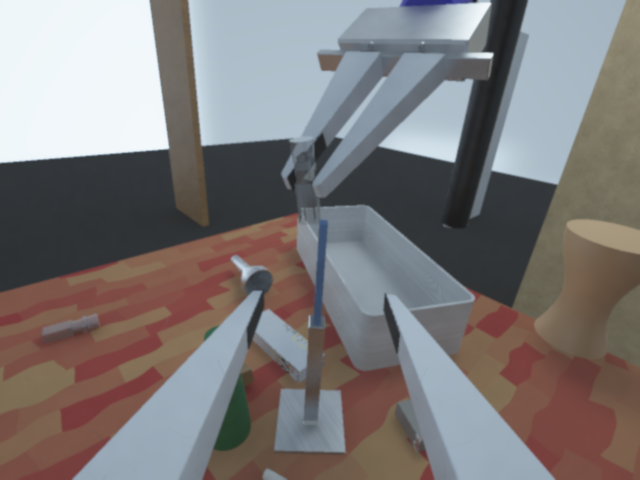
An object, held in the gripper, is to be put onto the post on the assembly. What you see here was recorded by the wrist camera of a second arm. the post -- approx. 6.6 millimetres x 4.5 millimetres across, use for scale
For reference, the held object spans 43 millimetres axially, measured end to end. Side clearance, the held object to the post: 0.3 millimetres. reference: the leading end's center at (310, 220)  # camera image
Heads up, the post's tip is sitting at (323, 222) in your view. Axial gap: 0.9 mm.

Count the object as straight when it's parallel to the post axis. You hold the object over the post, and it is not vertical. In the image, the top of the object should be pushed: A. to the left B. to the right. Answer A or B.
B
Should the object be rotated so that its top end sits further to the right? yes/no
yes
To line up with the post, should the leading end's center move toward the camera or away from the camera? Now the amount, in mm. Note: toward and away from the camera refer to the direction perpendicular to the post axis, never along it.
away, 0.9 mm
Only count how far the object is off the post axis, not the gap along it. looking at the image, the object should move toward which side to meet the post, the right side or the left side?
the right side
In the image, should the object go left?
No
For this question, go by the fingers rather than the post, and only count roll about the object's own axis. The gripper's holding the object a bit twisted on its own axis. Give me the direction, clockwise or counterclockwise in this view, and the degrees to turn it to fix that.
Clockwise, 29.7°
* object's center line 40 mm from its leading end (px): (302, 144)
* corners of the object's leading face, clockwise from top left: (302, 216), (320, 215), (319, 224), (299, 225)
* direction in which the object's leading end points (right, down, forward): [0.09, 0.90, 0.43]
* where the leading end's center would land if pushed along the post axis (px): (310, 221)
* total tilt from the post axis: 8.5 deg
